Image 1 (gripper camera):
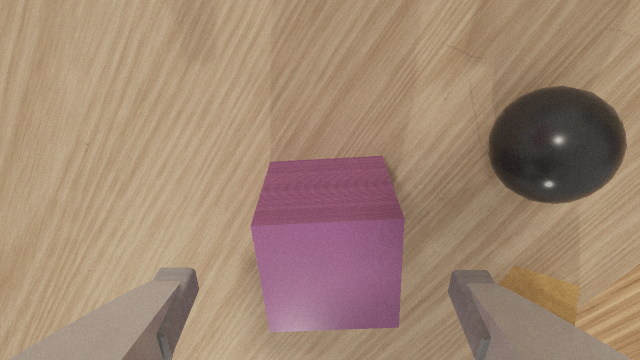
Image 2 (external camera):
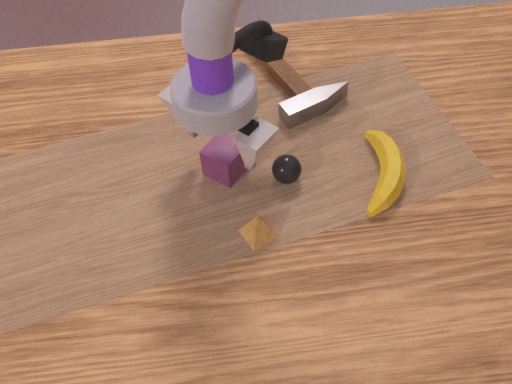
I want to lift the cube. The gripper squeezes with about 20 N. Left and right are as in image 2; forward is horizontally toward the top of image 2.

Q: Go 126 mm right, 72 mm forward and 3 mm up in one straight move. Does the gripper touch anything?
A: No
